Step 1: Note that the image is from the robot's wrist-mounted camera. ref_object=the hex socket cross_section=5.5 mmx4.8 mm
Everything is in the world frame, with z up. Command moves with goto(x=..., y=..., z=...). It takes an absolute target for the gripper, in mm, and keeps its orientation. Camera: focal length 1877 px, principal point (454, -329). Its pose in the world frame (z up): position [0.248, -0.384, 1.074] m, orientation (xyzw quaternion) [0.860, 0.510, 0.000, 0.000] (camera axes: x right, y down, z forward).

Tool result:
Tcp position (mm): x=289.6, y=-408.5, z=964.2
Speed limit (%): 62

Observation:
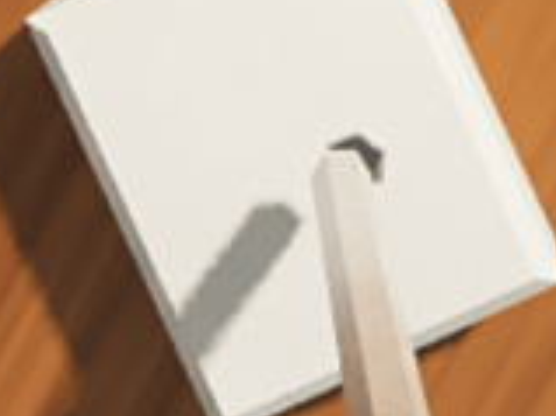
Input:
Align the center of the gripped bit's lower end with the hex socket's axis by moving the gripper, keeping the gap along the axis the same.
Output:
goto(x=291.1, y=-408.6, z=964.2)
